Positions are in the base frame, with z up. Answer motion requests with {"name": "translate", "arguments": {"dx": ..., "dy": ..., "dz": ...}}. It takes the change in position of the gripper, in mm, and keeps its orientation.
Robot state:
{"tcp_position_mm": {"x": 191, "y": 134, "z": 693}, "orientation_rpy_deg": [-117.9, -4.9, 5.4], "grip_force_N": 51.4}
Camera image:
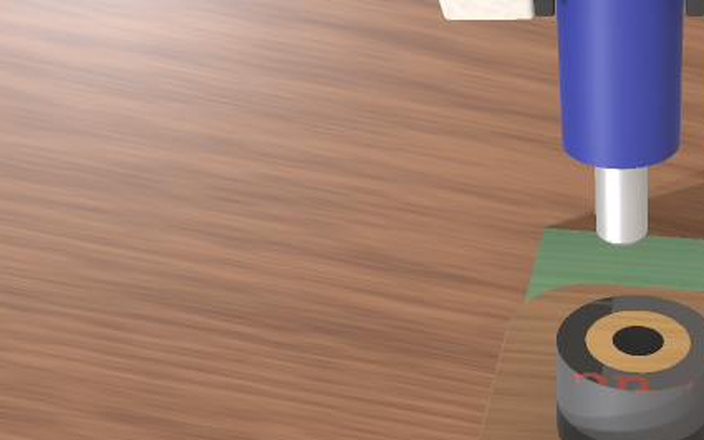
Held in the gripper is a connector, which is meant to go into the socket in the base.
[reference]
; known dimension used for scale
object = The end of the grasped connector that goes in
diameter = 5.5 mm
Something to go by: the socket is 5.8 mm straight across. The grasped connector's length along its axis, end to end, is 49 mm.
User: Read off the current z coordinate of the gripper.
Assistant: 693 mm

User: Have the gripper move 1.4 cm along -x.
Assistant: {"name": "translate", "arguments": {"dx": -14, "dy": 0, "dz": 0}}

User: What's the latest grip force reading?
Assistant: 51.4 N
